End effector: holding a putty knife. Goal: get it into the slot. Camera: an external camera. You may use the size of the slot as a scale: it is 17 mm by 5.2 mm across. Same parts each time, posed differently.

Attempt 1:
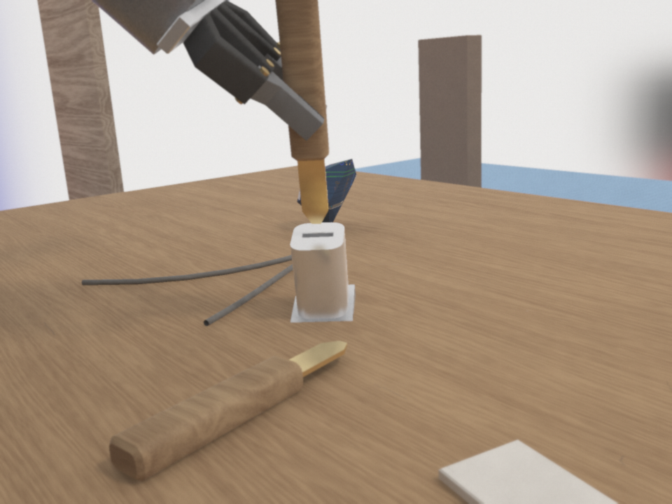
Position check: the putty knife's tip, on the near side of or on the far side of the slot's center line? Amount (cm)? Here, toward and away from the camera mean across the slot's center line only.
0.0 cm
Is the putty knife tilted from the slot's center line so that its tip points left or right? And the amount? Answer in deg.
0°
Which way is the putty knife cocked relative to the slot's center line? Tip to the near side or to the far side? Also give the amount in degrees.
0°
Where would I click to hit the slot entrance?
(317, 234)

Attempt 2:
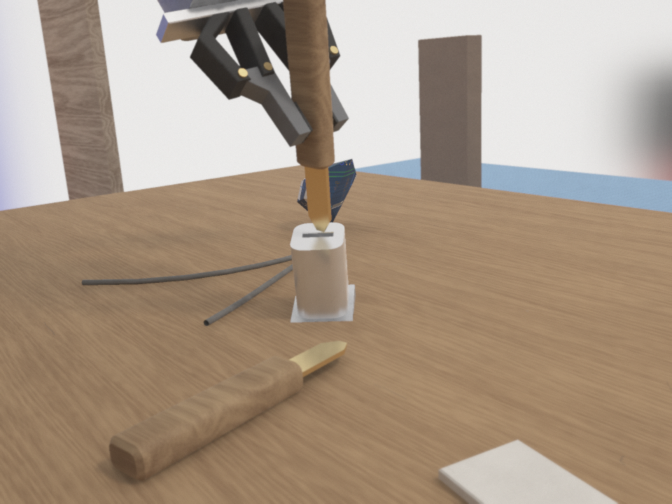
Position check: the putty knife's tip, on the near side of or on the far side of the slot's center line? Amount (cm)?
0.0 cm
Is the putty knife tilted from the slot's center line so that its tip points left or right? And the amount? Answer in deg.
Left, 1°
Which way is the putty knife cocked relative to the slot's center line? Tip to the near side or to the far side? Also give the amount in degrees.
Near side, 1°
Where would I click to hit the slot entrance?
(317, 234)

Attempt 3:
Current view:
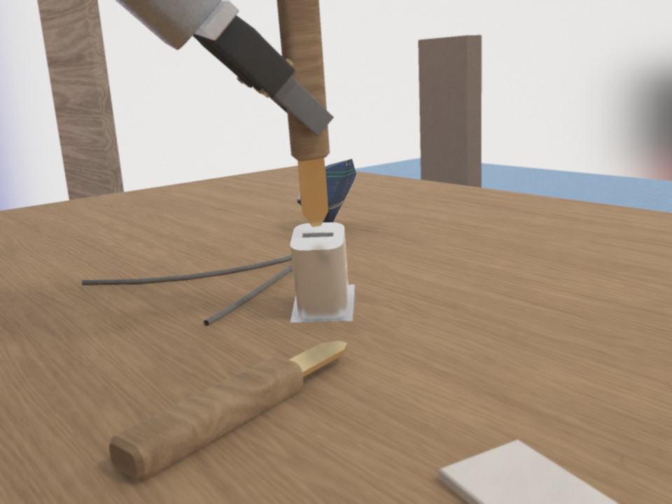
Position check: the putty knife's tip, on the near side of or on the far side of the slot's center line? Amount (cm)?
Near side, 0.2 cm
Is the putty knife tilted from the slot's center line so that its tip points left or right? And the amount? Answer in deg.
0°
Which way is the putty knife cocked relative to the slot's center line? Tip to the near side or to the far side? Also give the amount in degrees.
Near side, 6°
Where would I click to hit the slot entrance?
(317, 234)

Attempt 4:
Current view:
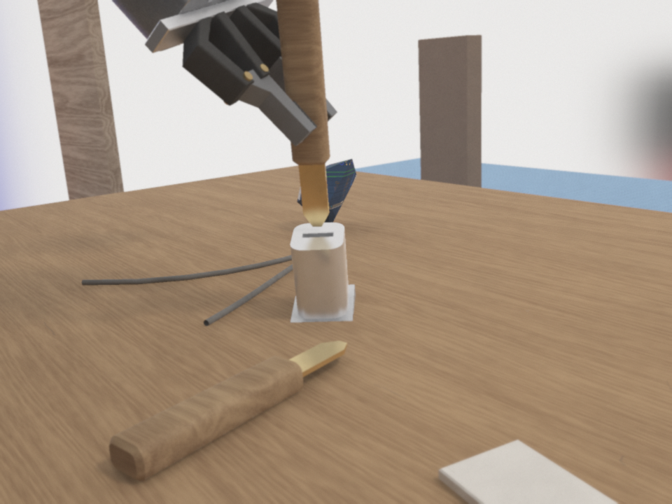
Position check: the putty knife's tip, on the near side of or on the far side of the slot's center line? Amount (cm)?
Far side, 0.5 cm
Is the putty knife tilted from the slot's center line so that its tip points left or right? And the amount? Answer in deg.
0°
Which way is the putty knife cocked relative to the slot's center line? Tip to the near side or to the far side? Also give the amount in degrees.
0°
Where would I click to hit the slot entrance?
(317, 234)

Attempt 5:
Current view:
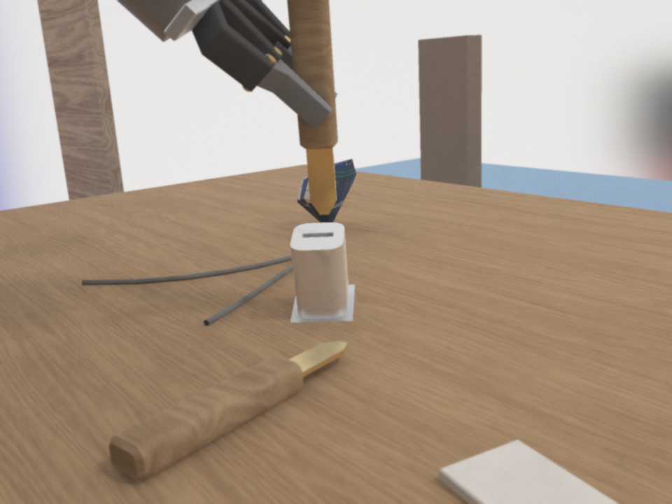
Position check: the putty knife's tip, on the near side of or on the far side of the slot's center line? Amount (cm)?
Far side, 0.2 cm
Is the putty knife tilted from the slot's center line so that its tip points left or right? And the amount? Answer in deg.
0°
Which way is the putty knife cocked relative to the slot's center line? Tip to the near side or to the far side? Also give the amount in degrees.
Near side, 3°
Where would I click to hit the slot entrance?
(317, 234)

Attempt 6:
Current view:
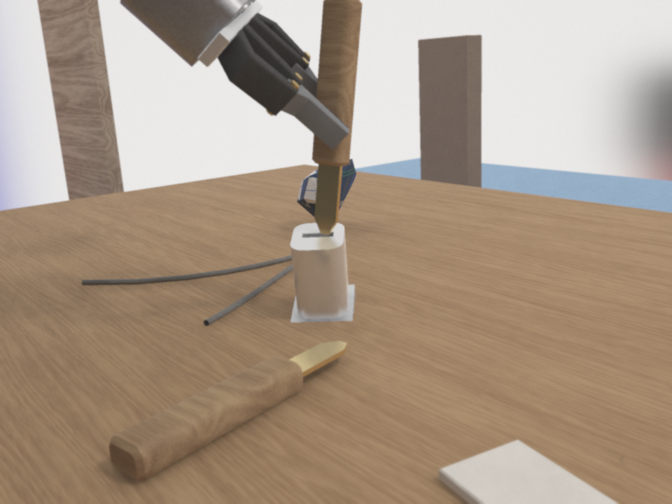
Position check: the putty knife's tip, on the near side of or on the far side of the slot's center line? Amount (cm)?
Near side, 0.1 cm
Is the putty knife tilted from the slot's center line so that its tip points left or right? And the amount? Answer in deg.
Left, 9°
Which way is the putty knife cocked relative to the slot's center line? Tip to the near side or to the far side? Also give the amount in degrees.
Near side, 16°
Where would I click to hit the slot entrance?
(317, 234)

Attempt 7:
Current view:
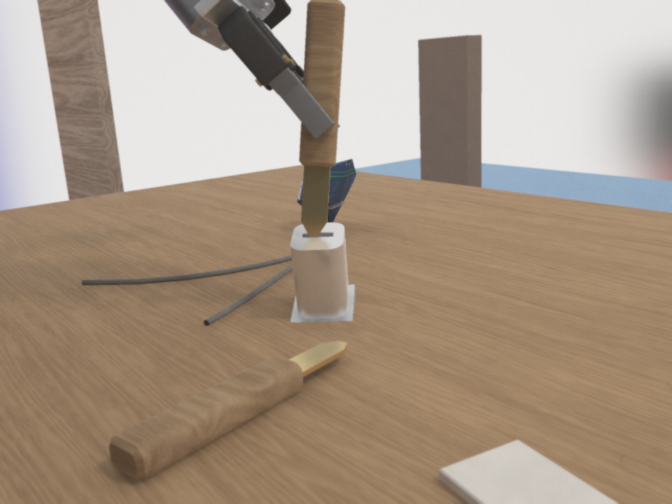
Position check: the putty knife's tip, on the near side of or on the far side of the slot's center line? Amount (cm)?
Near side, 0.2 cm
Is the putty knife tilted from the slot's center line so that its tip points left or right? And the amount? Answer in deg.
Left, 8°
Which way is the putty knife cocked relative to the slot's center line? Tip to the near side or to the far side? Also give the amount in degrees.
Near side, 19°
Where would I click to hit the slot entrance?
(317, 234)

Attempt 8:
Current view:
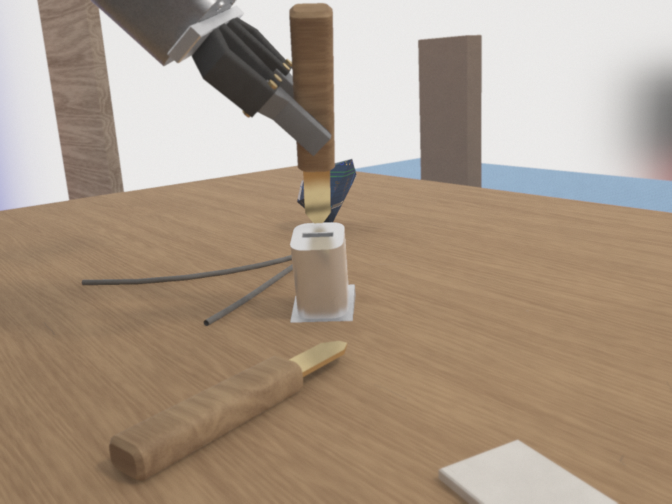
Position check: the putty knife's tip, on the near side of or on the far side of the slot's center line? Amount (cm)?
Far side, 1.2 cm
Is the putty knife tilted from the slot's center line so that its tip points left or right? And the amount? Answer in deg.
Left, 2°
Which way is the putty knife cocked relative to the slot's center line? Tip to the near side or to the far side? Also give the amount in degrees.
Far side, 14°
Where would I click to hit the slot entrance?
(317, 234)
